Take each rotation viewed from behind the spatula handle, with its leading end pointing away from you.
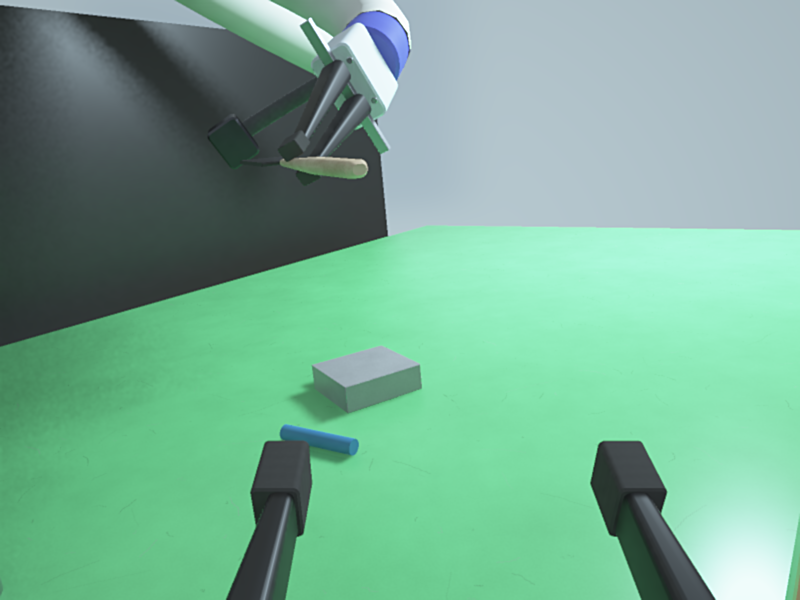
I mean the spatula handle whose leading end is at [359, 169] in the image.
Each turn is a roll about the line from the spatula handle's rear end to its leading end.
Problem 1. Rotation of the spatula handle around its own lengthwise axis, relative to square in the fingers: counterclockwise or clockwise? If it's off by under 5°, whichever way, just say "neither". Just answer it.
counterclockwise

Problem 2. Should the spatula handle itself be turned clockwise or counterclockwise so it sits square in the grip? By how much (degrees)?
clockwise, 31°
